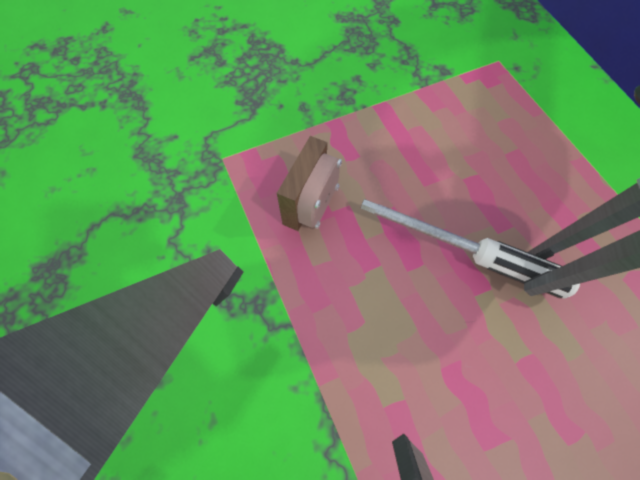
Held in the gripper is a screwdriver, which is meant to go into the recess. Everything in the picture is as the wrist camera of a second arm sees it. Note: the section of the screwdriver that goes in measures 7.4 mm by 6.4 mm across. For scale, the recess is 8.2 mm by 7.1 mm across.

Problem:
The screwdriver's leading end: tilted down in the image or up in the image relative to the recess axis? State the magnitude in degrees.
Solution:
0 degrees
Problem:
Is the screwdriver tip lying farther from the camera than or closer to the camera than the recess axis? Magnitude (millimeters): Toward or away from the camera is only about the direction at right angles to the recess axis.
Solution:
Can't tell exactly from this view: probably between 8 mm closer and 8 mm farther. I'd look again from closer, or from another side.
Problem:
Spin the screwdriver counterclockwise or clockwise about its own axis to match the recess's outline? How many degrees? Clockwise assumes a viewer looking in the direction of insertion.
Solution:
Can't tell exactly from this view: probably between 4 degrees clockwise and 38 degrees counterclockwise. A closer look or another angle would help.
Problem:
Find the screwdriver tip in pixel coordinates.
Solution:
(362, 203)
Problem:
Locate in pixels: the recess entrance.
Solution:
(327, 197)
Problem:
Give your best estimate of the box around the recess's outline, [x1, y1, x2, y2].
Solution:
[325, 192, 329, 202]
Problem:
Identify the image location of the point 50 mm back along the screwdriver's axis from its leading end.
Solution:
(433, 231)
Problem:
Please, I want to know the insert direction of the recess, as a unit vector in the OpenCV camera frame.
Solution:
[-0.91, -0.38, 0.16]
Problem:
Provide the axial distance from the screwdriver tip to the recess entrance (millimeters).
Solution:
23 mm
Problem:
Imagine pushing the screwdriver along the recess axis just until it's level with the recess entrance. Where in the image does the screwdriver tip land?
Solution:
(331, 191)
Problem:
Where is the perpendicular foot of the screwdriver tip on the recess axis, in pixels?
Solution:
(359, 210)
